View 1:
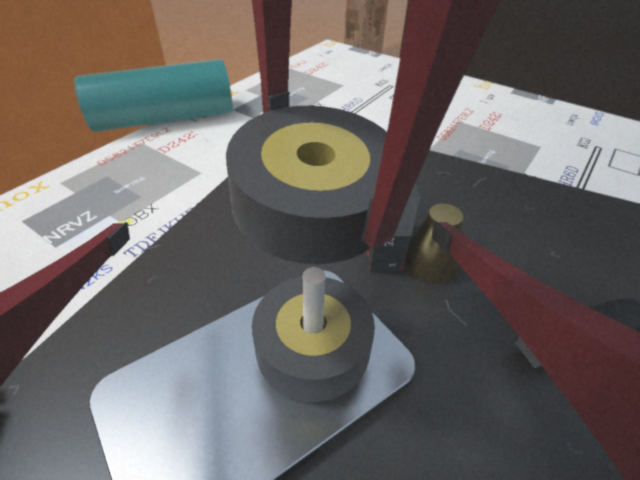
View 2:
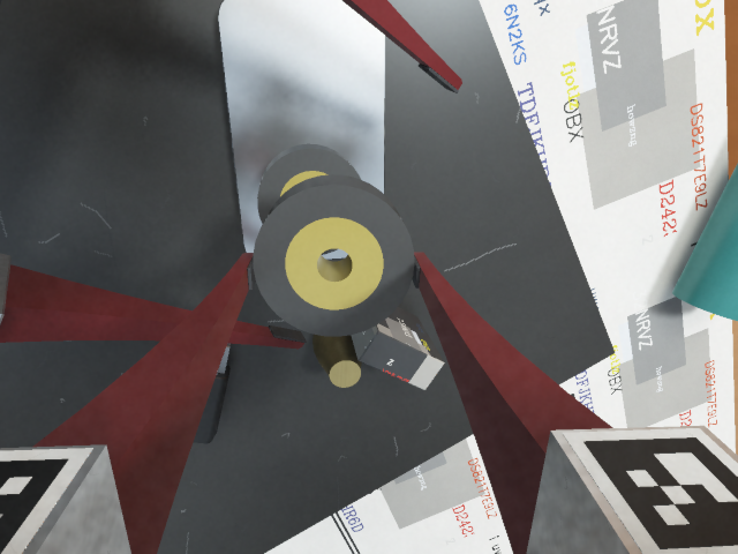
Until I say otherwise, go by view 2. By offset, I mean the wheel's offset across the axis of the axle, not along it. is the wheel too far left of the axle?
no
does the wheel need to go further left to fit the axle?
yes
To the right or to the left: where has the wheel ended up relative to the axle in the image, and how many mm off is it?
To the right, 3.0 mm
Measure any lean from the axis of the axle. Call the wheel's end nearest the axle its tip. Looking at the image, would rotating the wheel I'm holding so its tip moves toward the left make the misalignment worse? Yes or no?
No
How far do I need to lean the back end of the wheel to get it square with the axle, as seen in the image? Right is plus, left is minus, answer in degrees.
5°
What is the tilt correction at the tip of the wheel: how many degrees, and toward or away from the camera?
2° toward the camera
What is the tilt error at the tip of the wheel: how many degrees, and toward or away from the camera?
2° away from the camera
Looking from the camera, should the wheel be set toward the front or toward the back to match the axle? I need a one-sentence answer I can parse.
It should be set toward the front.
